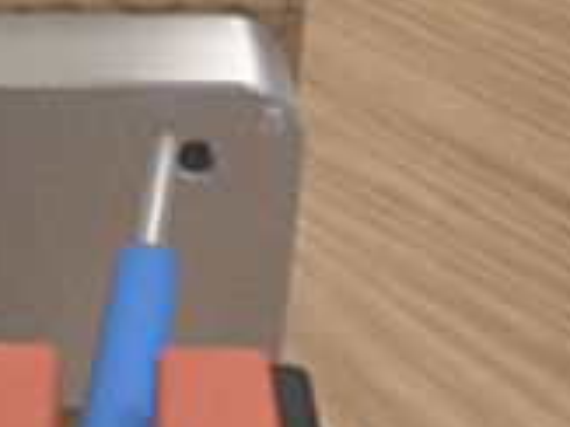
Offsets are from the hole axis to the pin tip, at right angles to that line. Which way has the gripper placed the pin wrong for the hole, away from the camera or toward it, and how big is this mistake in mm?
Toward the camera, 5.0 mm.
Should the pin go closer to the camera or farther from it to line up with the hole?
Farther
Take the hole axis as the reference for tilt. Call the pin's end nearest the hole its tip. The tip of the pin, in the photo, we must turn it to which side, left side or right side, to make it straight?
left
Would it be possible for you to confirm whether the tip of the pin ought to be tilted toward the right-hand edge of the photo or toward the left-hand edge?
It ought to be tilted toward the left-hand edge.
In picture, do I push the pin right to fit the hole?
Yes
